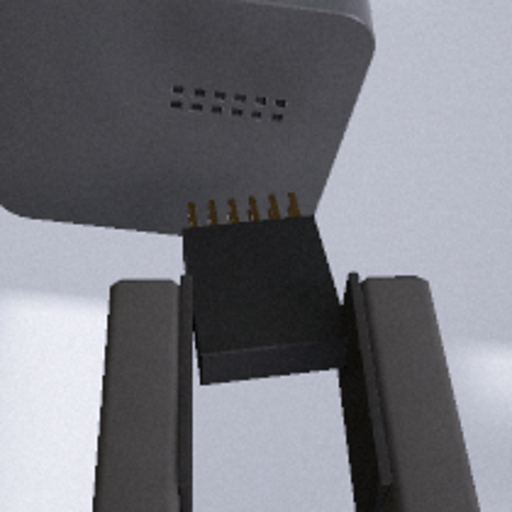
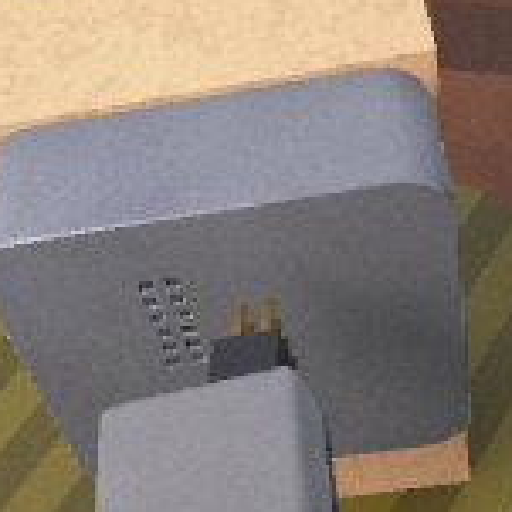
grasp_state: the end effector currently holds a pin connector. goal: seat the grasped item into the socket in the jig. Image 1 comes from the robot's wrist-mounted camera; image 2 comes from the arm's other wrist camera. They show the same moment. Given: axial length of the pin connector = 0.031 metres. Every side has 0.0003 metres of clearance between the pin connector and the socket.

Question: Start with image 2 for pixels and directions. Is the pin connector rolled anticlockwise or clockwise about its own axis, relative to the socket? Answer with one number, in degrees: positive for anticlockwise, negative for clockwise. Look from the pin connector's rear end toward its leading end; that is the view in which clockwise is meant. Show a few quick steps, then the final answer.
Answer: Across its leading end, its midline runs from x=258, y=355 to x=293, y=349
Matched to the socket, that would run from x=258, y=353 to x=294, y=351
So it's rolled about 8° anticlockwise
Answer: 8
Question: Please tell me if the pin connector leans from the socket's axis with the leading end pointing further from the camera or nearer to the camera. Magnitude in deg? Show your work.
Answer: Leading end at x=276, y=352
10 mm back along its center line: x=272, y=414
If it were straight, that would be at x=282, y=421
The difference has a component of 6.4 px nearer to the camera
At about 4.52 px/mm, that's 6.4 / 4.52 = 1.4 mm
Its rear end leans asin(1.4 / 10) = 8° that way, so its leading end points further from the camera
Answer: further, 8°
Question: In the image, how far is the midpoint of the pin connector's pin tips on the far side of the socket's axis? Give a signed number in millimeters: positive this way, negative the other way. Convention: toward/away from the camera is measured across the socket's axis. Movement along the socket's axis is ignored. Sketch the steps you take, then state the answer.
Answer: Image 2: leading end at x=276, y=352, socket at x=173, y=324
Image 1: leading end at x=241, y=206, socket at x=227, y=104
Let g be the gap along the axis, d the offset away from image 2's camera, and s the offset to the right in image 2
s ≈ 13.1 mm
In image 2 it looks 3.8 mm out along the axis: 0.8 g + 0.59 d - 0.03 s = 3.8
In image 1 it looks 2.9 mm across the axis (right is positive): -0.96 d - 0.28 s = 2.9
Solving: g = 10.3 mm, d = -6.8 mm
Answer: -6.8
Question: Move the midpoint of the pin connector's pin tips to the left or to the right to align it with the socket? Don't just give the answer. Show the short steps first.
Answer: Leading end at x=276, y=352, socket at x=173, y=324
Gap along the axis ≈ 10.3 mm
Pushed straight in, it lands at x=270, y=287
Its miss has a component of 98.1 px to the right
Scale that way ≈ 7.51 px/mm
Offset = 98.1 / 7.51 = 13.1 mm
Answer: left
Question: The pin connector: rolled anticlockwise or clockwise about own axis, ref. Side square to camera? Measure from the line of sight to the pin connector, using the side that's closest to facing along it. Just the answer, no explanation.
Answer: anticlockwise
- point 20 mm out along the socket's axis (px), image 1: x=224, y=196
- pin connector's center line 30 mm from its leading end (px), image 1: x=273, y=356
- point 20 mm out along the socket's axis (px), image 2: x=176, y=454
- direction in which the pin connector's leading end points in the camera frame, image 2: [0.10, -0.63, 0.77]
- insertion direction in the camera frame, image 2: [-0.03, -0.74, 0.68]
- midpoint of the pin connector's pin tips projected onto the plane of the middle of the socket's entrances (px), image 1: x=241, y=161
